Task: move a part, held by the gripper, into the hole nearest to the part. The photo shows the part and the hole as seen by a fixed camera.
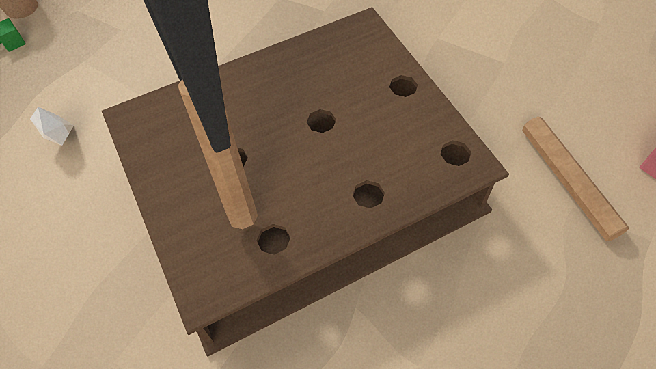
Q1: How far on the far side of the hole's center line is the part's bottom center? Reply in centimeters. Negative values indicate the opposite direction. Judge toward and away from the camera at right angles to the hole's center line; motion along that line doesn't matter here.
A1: 1.0
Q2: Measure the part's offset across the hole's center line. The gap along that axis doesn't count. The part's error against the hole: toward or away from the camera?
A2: Away
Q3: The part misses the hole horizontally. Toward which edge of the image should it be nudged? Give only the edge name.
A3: right
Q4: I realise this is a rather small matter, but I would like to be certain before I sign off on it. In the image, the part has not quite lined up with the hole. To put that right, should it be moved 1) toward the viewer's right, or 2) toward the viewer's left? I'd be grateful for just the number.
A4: 1
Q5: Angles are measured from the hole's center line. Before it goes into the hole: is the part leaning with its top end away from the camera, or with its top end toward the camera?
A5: away
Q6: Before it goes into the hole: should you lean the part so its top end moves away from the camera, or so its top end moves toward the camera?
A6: toward
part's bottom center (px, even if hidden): [243, 217]
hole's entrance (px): [273, 239]
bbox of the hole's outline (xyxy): [257, 224, 289, 254]
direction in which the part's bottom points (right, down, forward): [0.07, 0.63, 0.77]
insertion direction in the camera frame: [0.02, 0.52, 0.86]
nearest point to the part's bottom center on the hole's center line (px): [271, 231]
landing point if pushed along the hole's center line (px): [245, 225]
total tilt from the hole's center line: 8 degrees
